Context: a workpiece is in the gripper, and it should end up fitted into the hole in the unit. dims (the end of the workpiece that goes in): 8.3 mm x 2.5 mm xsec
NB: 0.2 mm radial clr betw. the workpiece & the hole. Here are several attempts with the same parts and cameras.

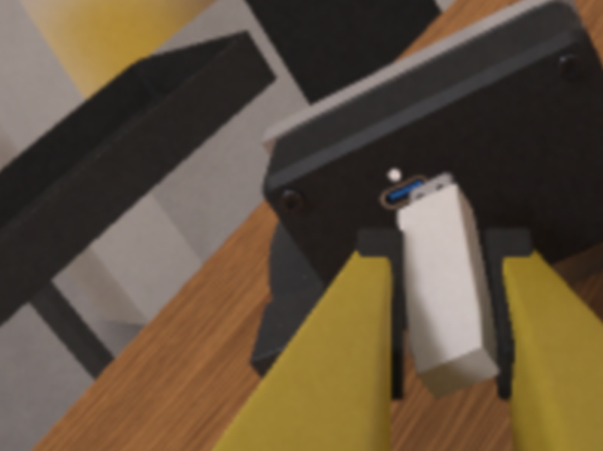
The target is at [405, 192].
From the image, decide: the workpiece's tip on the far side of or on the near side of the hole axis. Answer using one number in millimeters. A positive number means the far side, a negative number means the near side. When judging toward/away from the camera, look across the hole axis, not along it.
-8.9
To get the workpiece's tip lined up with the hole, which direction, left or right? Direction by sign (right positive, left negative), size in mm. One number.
-4.6
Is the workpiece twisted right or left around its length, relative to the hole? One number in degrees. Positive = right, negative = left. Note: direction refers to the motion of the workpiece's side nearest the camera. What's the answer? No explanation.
-1
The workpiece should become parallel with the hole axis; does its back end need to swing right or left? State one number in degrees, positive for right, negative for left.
-3
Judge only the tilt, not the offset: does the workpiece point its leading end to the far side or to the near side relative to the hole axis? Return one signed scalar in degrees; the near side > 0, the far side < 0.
5
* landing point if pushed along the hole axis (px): [429, 148]
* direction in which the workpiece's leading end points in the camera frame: [-0.05, -0.49, 0.87]

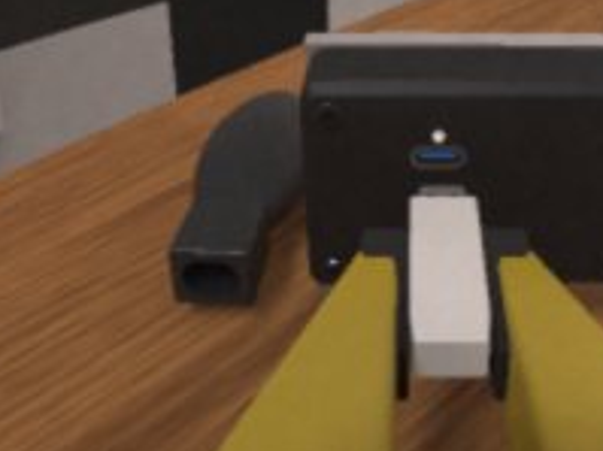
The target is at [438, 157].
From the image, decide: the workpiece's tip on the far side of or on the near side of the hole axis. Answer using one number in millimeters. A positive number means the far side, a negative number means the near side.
0.1
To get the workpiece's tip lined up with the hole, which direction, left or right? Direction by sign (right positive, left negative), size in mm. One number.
-0.2
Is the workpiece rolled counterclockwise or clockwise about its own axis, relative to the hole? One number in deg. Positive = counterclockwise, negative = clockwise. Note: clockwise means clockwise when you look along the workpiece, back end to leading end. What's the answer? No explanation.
0
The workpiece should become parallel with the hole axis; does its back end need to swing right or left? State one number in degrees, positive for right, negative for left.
1
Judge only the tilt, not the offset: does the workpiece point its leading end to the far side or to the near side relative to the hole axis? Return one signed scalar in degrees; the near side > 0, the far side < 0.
0
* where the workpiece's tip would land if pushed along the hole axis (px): [439, 157]
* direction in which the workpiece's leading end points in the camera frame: [0.01, -0.42, 0.91]

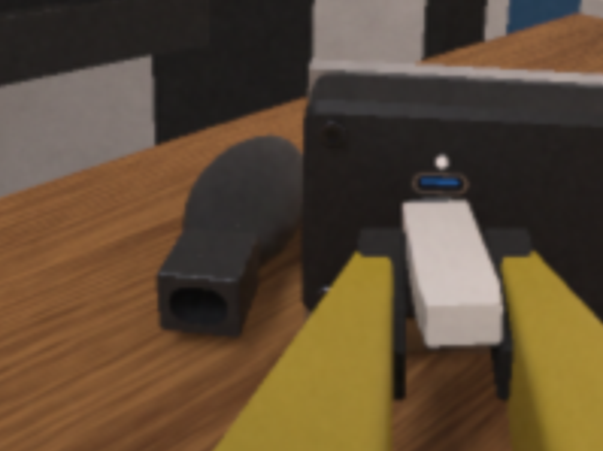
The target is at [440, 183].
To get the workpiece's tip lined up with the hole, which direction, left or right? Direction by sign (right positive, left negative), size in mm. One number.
2.0
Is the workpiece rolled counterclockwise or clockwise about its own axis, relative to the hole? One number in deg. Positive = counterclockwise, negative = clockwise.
3
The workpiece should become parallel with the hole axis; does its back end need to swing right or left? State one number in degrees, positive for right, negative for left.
-4
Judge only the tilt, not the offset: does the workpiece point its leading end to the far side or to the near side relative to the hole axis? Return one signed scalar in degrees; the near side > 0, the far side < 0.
-4
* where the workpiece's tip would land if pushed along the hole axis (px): [429, 184]
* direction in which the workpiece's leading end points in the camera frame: [-0.06, -0.26, 0.96]

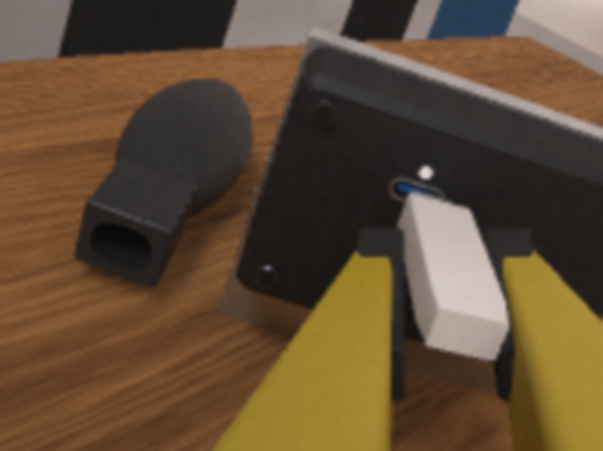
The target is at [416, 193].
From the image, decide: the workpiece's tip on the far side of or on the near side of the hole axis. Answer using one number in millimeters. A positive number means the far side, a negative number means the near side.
0.9
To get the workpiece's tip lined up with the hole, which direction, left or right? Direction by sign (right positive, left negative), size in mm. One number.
-2.0
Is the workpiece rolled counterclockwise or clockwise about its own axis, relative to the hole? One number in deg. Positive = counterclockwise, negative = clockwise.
2
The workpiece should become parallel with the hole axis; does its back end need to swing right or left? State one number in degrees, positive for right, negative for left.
-4
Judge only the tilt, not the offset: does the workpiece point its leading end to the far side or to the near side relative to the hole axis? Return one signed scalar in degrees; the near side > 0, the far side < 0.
-3
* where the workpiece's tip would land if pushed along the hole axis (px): [428, 197]
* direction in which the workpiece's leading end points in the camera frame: [-0.08, -0.31, 0.95]

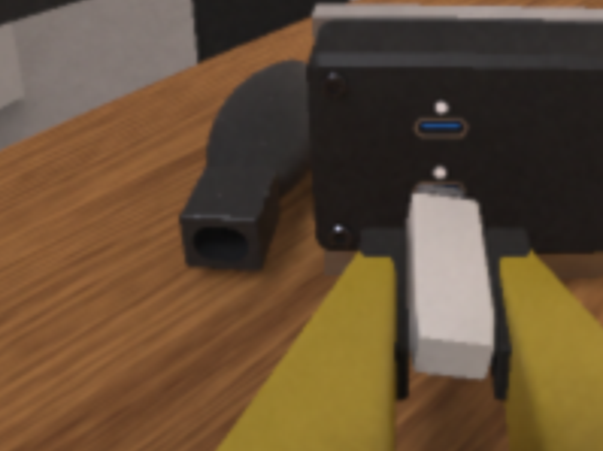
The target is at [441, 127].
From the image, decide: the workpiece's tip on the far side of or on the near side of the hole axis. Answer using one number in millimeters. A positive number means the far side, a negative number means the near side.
2.7
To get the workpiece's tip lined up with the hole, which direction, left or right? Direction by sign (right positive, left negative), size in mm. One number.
0.3
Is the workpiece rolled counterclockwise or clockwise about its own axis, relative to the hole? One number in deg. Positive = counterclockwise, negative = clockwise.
-9
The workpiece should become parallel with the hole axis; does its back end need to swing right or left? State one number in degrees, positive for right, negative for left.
-2
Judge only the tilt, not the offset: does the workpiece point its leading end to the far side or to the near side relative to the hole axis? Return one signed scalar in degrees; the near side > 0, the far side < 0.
-2
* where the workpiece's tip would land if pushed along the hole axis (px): [439, 140]
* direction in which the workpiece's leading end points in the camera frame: [0.00, -0.42, 0.91]

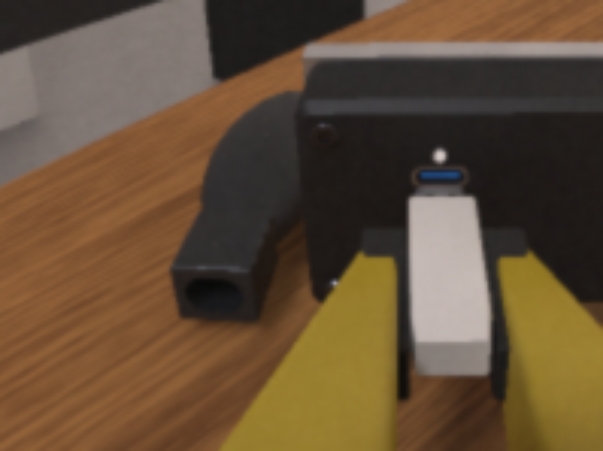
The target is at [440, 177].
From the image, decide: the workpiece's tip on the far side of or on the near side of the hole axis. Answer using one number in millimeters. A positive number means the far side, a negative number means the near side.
0.1
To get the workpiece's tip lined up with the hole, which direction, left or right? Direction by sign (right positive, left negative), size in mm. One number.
0.0
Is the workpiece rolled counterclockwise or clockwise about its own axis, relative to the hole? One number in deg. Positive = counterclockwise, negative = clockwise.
-2
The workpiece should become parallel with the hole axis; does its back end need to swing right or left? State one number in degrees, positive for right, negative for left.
-2
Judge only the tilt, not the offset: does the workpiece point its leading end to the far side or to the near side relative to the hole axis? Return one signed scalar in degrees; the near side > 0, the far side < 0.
-2
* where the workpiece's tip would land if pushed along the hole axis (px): [440, 177]
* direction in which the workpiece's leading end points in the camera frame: [0.00, -0.42, 0.91]

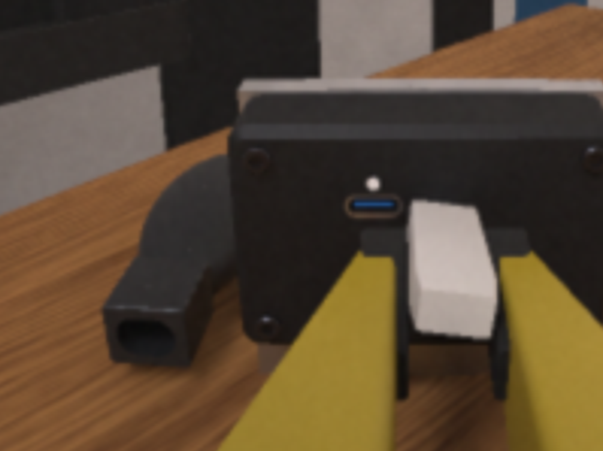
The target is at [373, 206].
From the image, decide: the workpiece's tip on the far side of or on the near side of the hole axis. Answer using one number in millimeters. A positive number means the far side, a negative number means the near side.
0.7
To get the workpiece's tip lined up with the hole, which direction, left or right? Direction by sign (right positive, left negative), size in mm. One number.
-11.3
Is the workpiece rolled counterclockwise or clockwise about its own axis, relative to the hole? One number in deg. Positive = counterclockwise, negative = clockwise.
-8
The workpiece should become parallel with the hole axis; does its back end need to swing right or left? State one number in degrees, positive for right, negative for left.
0
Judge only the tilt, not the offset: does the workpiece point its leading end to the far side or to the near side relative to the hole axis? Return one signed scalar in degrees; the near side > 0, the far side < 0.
-7
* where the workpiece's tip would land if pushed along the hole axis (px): [439, 208]
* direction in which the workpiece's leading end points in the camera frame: [-0.01, -0.21, 0.98]

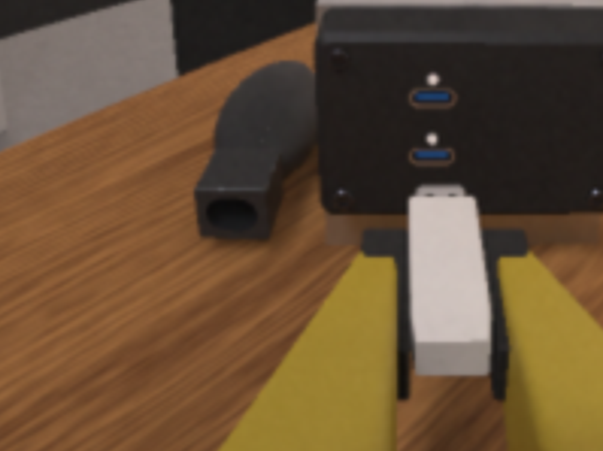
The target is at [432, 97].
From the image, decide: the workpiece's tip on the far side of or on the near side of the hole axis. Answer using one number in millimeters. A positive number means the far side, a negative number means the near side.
0.0
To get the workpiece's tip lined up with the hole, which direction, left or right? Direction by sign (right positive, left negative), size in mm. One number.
0.0
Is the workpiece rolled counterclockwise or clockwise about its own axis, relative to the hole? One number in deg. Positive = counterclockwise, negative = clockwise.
0
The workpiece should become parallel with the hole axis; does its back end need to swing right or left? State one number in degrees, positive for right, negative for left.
0
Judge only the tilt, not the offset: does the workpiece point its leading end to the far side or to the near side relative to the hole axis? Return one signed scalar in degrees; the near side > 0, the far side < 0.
0
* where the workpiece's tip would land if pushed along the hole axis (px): [432, 97]
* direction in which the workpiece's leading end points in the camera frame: [0.00, -0.42, 0.91]
